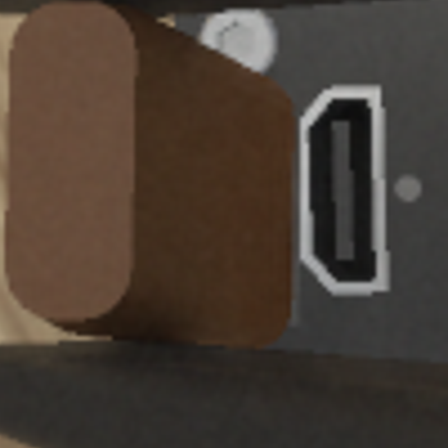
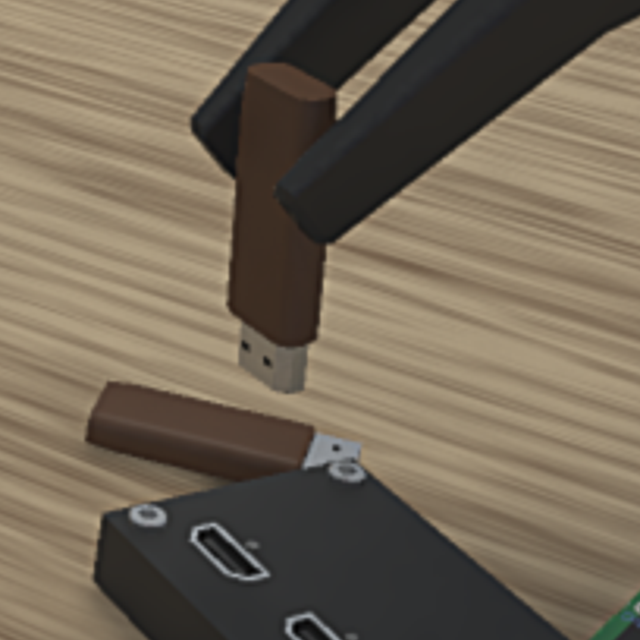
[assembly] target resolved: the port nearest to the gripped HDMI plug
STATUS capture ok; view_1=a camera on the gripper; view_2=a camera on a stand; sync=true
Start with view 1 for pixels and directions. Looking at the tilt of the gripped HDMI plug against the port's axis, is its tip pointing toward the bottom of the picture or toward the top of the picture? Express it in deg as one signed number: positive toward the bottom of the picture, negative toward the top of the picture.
4
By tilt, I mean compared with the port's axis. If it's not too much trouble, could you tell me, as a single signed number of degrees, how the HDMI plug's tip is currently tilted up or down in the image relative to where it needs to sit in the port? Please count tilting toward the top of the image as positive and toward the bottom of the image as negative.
-4°
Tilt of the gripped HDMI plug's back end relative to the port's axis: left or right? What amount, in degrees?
3° left
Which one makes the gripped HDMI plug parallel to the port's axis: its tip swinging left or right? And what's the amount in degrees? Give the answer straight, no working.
3° left
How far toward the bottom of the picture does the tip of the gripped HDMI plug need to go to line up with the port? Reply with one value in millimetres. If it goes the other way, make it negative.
-2
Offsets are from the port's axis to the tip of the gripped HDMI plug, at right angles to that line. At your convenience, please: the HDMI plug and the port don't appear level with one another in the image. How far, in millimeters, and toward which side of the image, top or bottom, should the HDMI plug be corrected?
Toward the top, 2 mm
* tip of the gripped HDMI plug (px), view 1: (268, 221)
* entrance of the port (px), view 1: (341, 190)
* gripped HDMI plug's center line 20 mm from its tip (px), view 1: (199, 200)
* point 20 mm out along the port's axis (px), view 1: (301, 190)
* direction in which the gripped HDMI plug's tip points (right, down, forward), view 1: [0.30, 0.08, 0.95]
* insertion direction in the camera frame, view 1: [0.26, 0.00, 0.97]
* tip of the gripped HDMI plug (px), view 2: (266, 375)
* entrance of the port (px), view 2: (225, 552)
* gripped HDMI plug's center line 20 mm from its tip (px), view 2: (276, 259)
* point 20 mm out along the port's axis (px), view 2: (243, 451)
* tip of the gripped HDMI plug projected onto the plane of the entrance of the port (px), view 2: (233, 559)
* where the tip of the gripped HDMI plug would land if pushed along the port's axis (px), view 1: (343, 217)
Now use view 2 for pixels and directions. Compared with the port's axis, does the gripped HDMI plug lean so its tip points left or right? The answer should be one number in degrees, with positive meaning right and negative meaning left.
5
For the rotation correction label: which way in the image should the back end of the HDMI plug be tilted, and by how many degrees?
Right, 5°
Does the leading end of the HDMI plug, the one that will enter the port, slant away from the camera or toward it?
toward
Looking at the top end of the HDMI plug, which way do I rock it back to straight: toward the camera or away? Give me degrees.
Toward the camera, 2°
